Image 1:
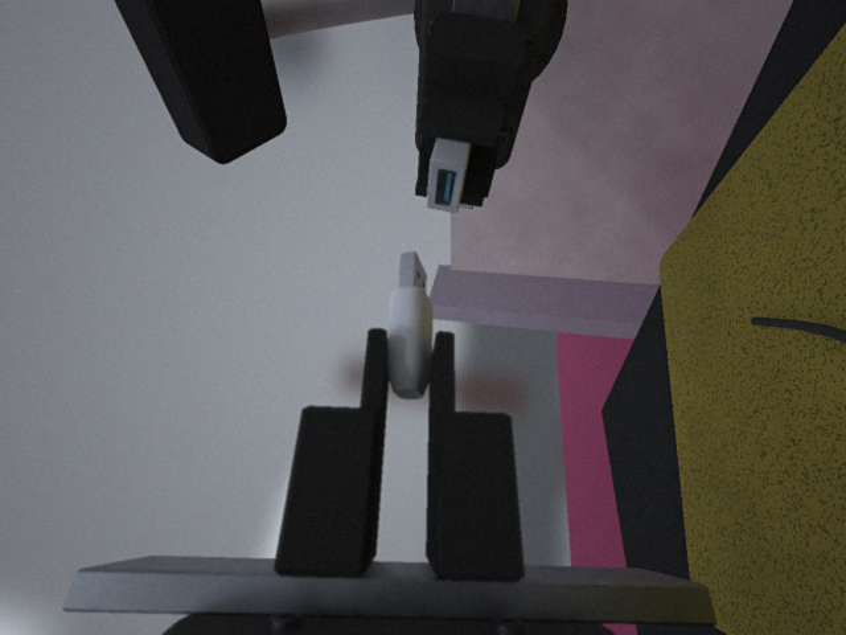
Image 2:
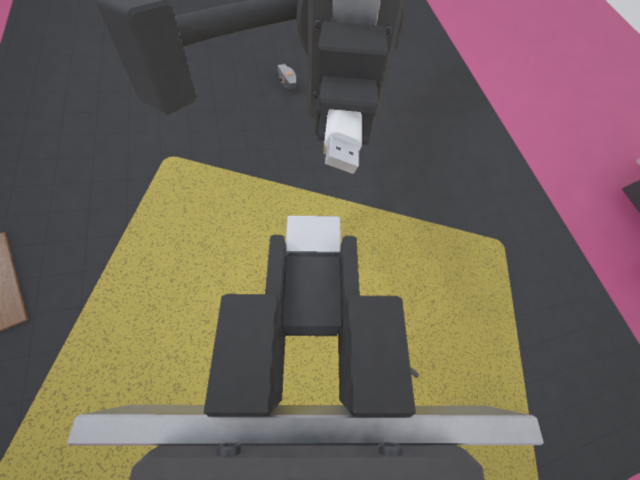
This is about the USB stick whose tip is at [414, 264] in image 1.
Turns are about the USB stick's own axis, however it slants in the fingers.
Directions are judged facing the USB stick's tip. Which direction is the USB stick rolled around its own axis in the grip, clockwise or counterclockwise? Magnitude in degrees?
clockwise, 18 degrees
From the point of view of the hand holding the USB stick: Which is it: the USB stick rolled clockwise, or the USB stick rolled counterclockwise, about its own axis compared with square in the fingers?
counterclockwise
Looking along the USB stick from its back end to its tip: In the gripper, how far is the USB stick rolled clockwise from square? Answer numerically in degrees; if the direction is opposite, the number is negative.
-18
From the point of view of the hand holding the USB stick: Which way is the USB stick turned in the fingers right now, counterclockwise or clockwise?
counterclockwise
